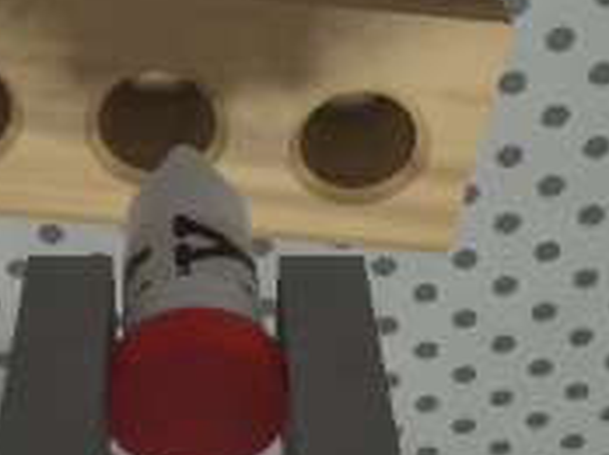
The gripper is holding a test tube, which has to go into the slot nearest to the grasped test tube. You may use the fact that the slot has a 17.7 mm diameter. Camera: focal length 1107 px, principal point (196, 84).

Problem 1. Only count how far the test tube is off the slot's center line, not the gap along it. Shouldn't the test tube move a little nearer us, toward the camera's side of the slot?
No
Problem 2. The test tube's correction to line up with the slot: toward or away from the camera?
Away
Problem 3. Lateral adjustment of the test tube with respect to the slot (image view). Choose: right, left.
Left
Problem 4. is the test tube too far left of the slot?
no
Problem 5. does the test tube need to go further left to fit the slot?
yes
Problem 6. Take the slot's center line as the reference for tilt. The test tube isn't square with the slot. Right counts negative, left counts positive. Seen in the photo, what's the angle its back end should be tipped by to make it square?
2°
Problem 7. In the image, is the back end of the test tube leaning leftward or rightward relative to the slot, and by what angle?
Rightward, 2°
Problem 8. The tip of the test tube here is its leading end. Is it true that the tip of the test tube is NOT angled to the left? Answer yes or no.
no
